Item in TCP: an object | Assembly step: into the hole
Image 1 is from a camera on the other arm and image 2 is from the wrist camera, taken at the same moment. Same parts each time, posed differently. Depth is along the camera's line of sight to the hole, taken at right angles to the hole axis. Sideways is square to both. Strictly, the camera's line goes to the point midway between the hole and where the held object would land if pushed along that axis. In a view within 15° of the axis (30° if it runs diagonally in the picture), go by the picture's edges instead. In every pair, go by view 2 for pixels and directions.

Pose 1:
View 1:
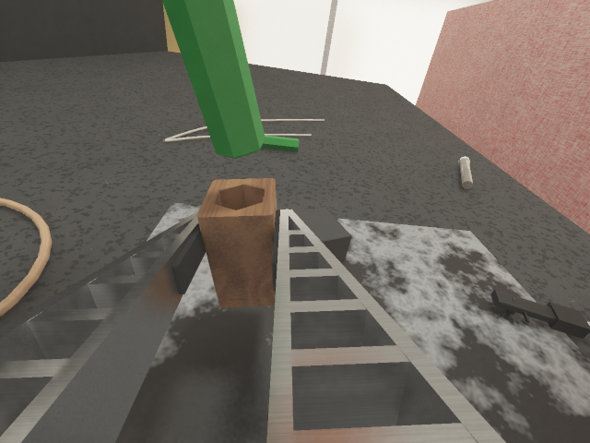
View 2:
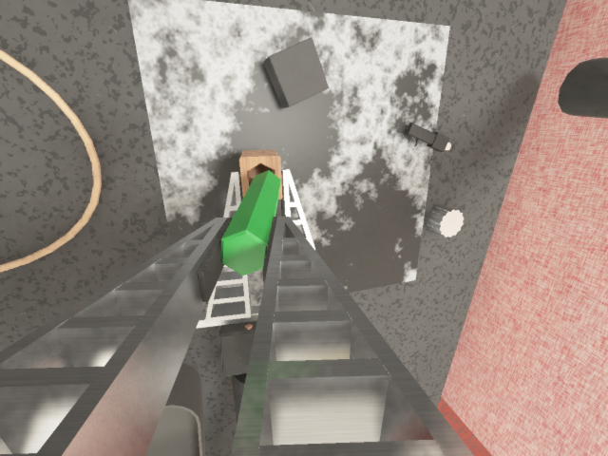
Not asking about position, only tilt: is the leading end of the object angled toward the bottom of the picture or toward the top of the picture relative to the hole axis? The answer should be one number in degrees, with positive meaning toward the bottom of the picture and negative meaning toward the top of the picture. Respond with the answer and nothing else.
-4.1

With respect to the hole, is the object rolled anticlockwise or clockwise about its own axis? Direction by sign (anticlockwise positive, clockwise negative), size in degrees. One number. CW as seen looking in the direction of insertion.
-9.2

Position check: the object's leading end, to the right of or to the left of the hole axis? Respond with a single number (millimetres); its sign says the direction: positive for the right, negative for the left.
3.0

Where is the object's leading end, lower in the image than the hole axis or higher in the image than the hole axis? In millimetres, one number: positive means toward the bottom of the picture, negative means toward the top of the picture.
-0.1

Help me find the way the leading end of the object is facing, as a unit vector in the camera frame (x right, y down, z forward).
[-0.02, -0.41, 0.91]

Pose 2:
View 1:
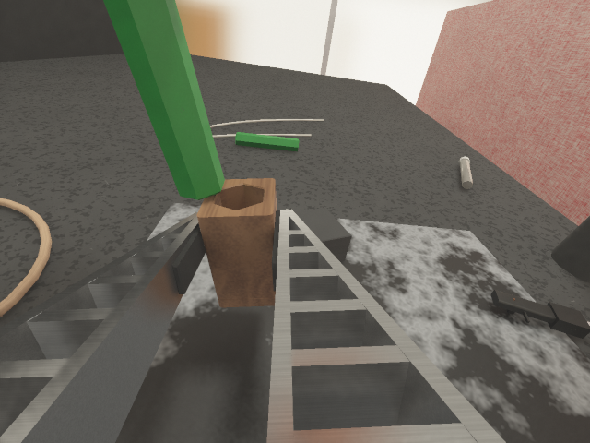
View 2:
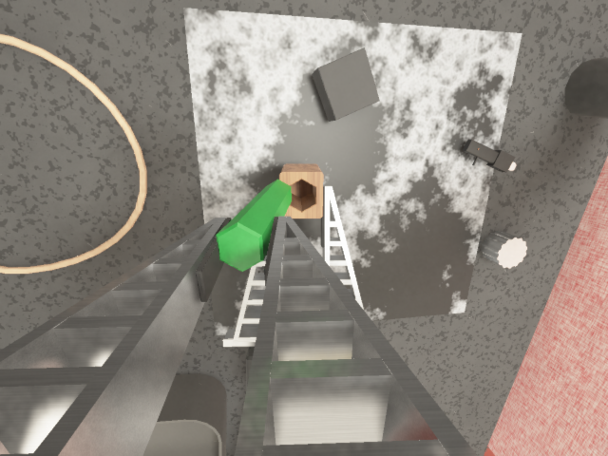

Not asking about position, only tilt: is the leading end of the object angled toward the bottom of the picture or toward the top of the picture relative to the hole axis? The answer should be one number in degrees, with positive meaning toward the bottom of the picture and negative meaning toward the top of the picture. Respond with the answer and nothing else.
-0.8

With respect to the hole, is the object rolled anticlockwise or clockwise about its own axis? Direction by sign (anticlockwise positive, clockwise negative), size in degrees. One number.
0.9

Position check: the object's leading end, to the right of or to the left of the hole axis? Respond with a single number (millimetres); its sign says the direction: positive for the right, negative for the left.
-14.2

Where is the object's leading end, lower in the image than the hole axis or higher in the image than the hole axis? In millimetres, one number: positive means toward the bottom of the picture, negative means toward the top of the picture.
-1.9

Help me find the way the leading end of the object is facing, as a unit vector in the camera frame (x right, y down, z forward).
[0.07, -0.32, 0.94]

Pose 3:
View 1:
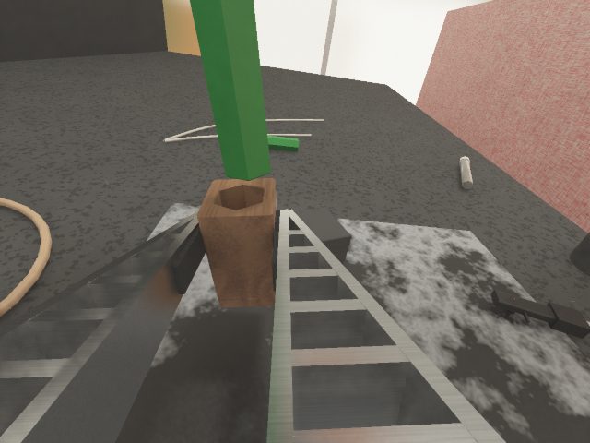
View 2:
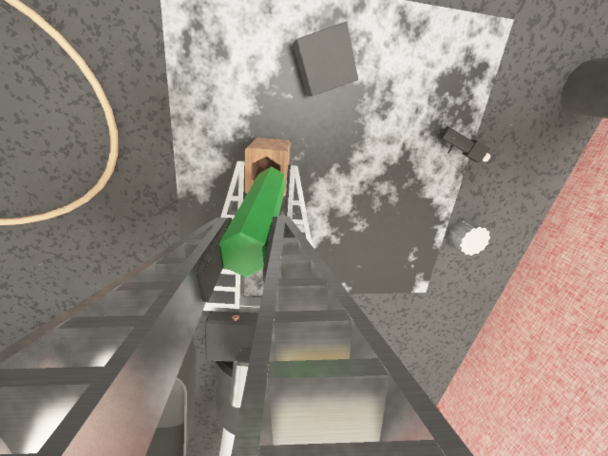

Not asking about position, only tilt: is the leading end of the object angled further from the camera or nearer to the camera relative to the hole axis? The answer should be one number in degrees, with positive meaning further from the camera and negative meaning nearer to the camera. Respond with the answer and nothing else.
-2.1

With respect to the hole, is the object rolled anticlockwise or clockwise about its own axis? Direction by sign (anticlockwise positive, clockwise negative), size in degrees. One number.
5.5

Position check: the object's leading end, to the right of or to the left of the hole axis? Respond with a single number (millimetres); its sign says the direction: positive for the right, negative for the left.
5.2

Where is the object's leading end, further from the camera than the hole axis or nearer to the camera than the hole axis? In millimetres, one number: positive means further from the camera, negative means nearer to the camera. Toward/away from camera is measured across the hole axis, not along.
0.3

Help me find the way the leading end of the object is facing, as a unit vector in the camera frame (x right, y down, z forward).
[0.02, -0.44, 0.90]

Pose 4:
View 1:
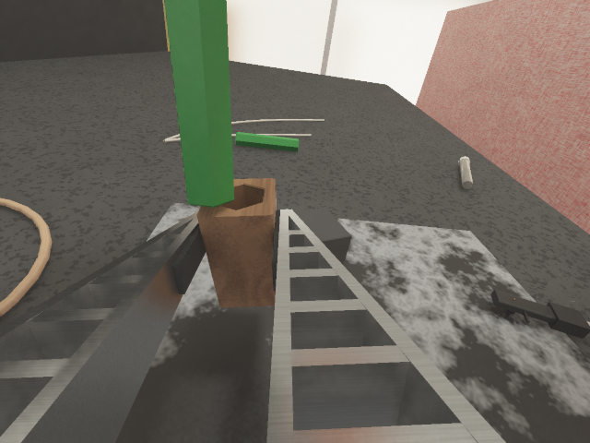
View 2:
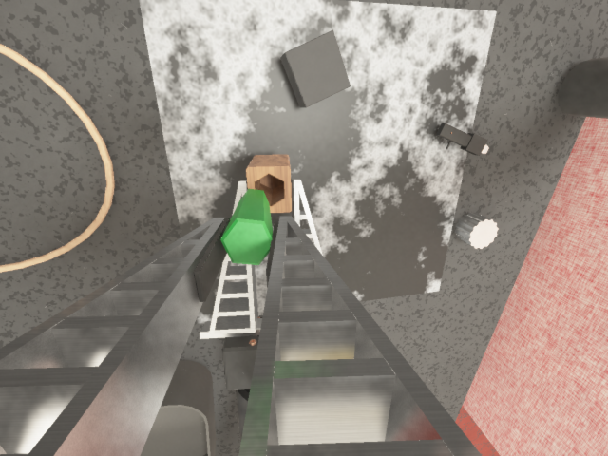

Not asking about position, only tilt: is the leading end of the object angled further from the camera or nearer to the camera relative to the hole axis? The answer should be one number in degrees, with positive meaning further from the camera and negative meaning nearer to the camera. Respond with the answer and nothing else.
9.2

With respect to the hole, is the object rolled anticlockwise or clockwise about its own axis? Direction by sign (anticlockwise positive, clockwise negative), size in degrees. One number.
19.8

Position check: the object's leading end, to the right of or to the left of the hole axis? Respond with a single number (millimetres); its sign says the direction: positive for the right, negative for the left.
-7.5

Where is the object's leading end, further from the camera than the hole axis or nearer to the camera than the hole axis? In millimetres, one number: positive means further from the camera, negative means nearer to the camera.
8.9

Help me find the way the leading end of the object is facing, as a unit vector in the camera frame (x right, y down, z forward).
[-0.14, -0.24, 0.96]

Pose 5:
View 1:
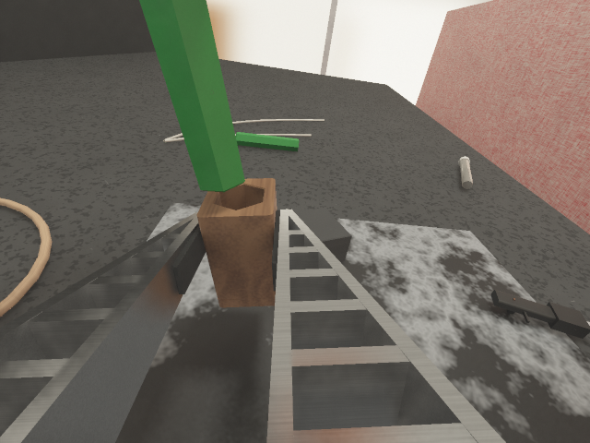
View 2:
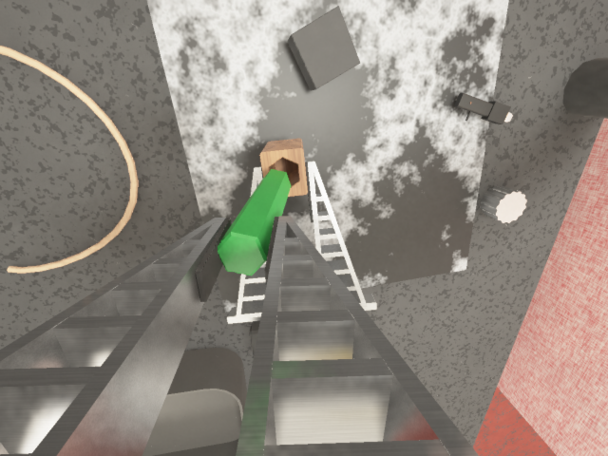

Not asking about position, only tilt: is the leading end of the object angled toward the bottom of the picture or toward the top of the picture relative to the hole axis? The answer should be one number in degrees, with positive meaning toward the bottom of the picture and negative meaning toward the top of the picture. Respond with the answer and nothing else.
-1.0

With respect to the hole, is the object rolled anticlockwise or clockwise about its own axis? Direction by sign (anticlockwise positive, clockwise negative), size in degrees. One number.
12.3

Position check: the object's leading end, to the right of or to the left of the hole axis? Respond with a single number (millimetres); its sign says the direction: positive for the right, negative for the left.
-4.6

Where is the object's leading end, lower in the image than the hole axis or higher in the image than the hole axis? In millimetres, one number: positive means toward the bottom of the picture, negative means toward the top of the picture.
3.4

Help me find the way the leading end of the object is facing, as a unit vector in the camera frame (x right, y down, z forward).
[0.05, -0.43, 0.90]

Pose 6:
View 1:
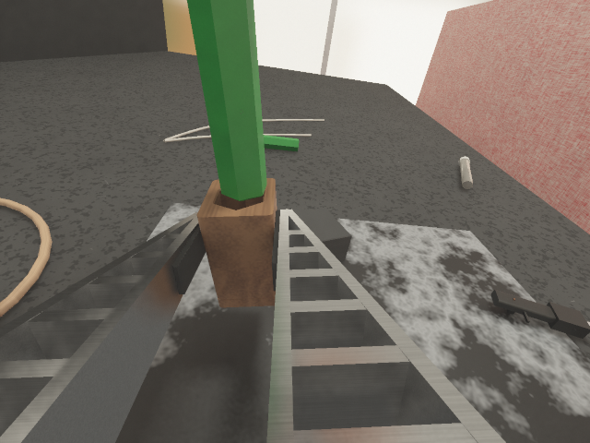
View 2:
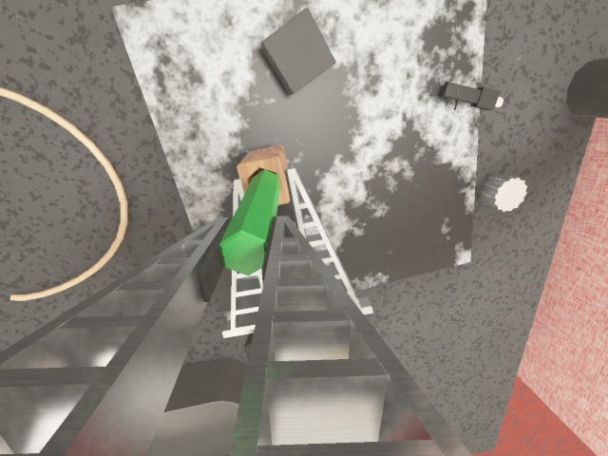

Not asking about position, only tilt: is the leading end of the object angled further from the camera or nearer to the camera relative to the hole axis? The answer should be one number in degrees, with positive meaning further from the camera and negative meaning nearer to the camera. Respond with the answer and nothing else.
-0.3

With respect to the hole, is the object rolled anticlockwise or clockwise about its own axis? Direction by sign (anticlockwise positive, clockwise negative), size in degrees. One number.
-7.3

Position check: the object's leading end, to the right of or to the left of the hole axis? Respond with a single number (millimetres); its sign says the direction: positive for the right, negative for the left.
1.5

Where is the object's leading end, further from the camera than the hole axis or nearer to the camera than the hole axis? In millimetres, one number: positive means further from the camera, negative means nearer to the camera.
-1.6

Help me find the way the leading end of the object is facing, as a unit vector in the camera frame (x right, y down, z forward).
[-0.03, -0.42, 0.91]
